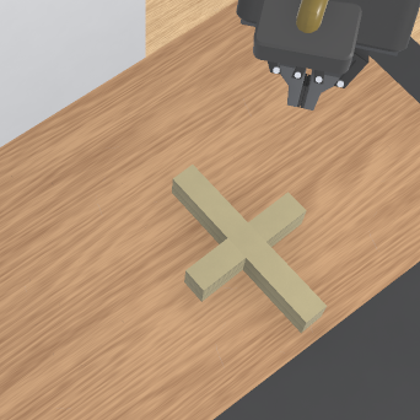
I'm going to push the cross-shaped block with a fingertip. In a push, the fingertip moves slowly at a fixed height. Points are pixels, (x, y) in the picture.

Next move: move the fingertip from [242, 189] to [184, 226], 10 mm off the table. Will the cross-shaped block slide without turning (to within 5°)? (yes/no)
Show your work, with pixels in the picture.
In the picture, it goes mostly left.
The center of mass is at [245, 246].
The push's line passes above the center of mass.
Pushing left, above the center of mass, turns it counterclockwise.
Answer: no
